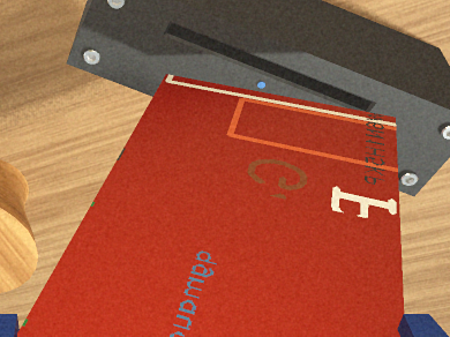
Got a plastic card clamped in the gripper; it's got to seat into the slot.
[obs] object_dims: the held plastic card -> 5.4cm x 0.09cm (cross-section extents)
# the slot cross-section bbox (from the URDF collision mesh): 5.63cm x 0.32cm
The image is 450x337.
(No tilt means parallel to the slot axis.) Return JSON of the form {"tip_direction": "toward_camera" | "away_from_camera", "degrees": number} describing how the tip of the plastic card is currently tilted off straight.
{"tip_direction": "away_from_camera", "degrees": 7.2}
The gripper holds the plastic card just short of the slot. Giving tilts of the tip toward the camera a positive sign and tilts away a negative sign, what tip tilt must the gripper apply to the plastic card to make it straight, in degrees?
+7.2°
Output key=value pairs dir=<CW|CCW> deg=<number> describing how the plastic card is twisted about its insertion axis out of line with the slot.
dir=CCW deg=20.6
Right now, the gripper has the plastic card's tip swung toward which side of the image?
Right
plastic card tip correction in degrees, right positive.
-11.3
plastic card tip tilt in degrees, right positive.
11.3
